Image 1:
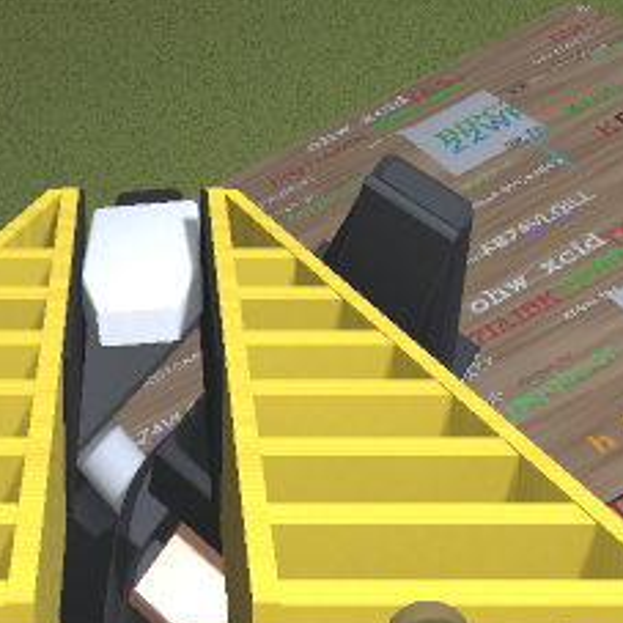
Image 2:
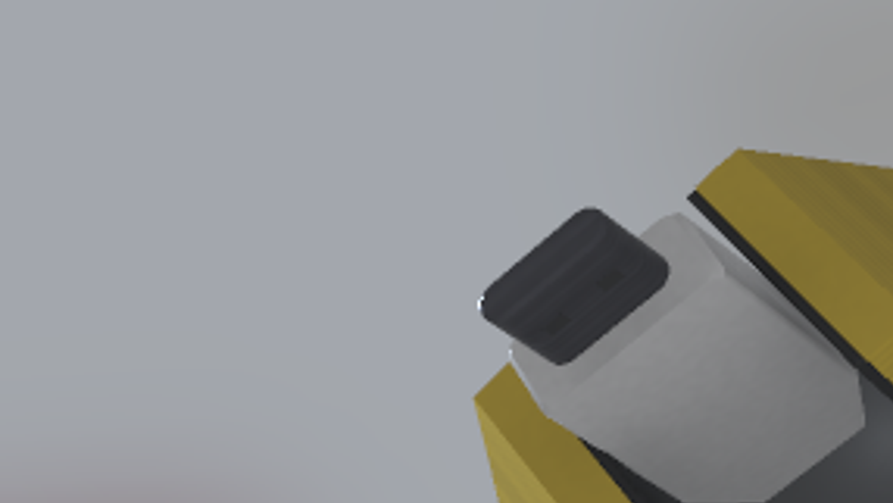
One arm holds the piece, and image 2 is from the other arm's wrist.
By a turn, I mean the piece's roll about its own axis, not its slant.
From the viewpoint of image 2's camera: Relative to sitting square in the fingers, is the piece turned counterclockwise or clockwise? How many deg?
6° clockwise

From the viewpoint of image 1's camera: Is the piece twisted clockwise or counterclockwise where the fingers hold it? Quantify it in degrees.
6° counterclockwise

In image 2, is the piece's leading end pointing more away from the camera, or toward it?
Toward

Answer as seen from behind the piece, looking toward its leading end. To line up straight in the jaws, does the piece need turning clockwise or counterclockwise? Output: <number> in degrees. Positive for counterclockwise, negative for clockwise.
-6

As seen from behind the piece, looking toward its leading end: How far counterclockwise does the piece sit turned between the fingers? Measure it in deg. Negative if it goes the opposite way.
6
